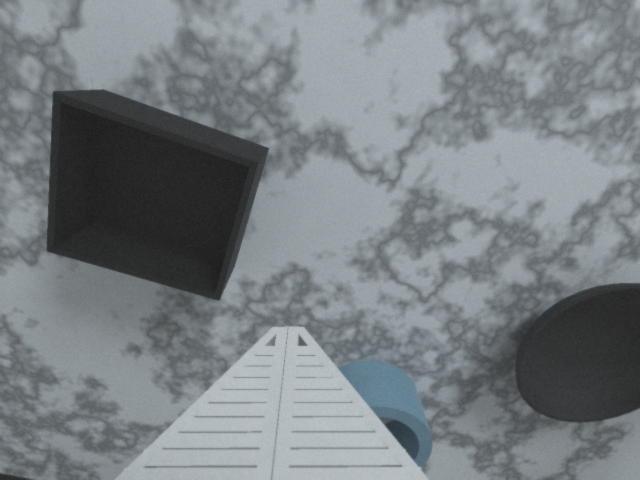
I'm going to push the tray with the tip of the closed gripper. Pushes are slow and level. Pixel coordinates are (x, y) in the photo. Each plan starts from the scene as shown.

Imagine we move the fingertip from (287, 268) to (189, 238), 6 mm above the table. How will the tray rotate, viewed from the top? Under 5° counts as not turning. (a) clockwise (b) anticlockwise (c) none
a

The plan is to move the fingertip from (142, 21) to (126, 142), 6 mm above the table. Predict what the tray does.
It slides, and turns counterclockwise by about 25° (seen from above).

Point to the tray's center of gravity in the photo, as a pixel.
(166, 194)

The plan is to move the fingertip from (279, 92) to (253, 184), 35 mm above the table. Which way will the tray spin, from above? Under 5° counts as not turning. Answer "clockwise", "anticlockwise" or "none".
clockwise
